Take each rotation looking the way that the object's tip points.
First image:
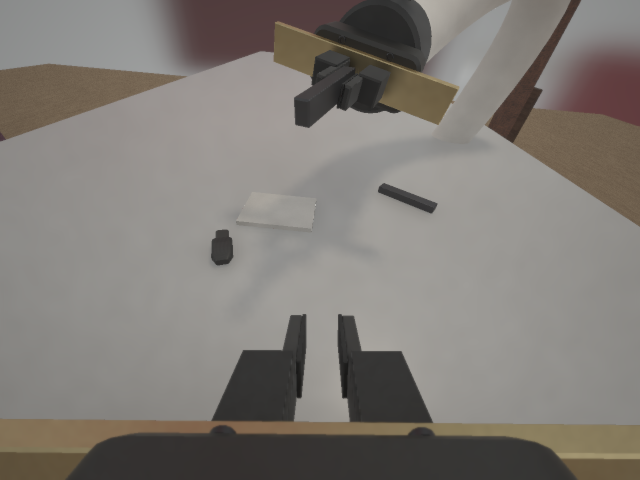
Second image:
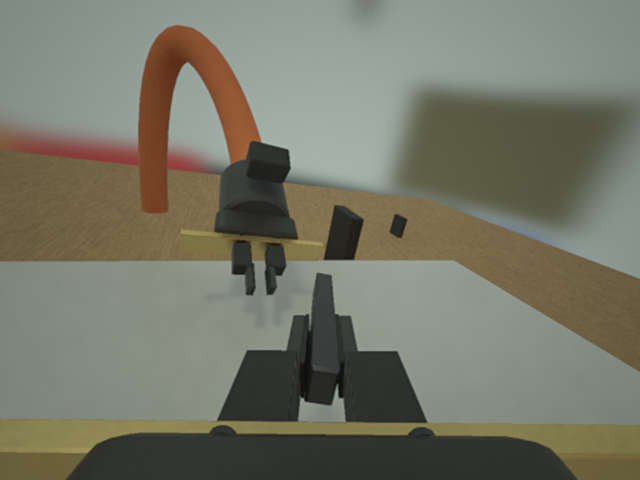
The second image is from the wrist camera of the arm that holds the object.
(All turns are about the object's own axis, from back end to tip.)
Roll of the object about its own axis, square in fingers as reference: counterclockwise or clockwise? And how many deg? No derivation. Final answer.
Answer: 10° clockwise
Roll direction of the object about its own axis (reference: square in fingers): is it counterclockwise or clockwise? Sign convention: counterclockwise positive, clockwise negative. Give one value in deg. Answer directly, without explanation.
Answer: -10
